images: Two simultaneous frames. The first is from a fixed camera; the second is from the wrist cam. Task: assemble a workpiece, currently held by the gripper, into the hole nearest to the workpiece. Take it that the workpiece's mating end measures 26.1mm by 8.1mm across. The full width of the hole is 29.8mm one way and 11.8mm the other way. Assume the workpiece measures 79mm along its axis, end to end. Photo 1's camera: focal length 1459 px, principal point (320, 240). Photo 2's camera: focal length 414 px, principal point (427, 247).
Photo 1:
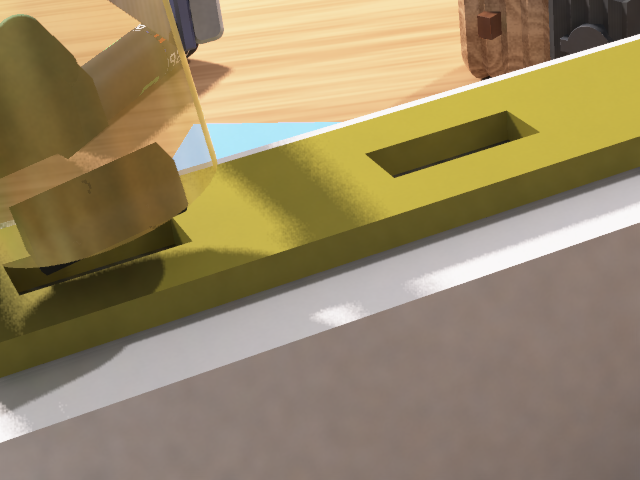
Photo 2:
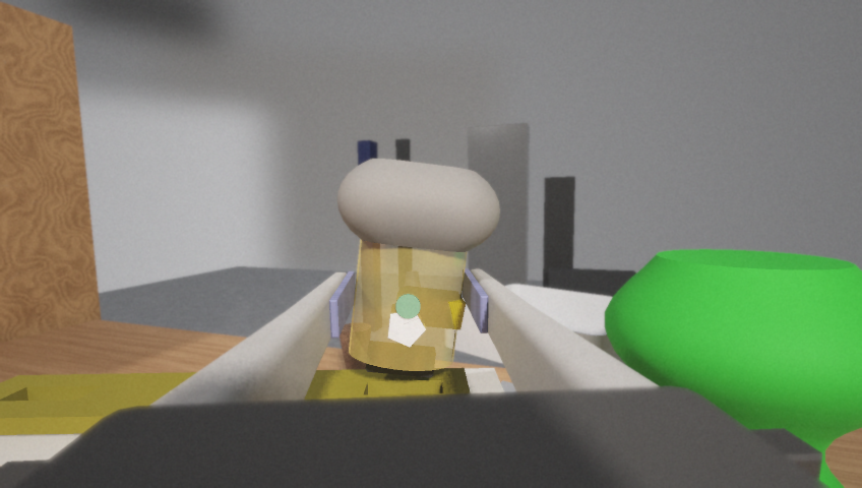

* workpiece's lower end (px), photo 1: (109, 233)
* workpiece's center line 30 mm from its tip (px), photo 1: (51, 72)
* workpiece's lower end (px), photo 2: (399, 371)
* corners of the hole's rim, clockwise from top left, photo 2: (367, 381), (442, 379), (443, 393), (363, 394)
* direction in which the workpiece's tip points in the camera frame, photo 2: [-0.12, 0.99, 0.08]
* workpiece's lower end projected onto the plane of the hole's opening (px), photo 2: (399, 383)
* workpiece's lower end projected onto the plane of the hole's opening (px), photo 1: (115, 258)
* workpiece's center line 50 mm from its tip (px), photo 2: (413, 244)
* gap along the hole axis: 4.9 mm
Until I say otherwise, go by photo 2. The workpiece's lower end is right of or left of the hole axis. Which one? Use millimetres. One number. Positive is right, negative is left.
-1.7
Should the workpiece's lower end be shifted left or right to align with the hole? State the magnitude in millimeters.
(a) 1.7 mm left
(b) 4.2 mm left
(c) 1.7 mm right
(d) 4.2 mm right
c
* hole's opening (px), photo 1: (97, 252)
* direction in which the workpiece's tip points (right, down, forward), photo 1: [0.22, 0.81, 0.54]
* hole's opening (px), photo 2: (404, 387)
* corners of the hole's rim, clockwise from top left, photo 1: (2, 264), (169, 213), (192, 241), (19, 295)
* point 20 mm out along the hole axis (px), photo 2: (403, 336)
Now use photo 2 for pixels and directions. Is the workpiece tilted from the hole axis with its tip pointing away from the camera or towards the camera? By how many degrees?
towards, 1°
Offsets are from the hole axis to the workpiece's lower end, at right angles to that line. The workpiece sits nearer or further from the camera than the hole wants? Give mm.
Further, 3.9 mm.
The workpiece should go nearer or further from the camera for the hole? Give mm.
Nearer, 3.9 mm.
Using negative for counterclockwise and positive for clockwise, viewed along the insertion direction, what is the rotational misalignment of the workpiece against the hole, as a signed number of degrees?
-2°
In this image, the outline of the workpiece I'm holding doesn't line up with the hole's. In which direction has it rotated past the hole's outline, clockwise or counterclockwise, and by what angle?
Counterclockwise, 2°.
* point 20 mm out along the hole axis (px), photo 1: (74, 145)
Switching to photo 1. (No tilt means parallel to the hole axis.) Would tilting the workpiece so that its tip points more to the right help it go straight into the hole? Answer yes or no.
no
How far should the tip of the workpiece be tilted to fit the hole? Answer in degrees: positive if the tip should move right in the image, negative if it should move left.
-7°
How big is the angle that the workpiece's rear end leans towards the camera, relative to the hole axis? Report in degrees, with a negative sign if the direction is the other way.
3
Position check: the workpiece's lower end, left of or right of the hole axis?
right
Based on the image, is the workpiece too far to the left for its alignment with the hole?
No
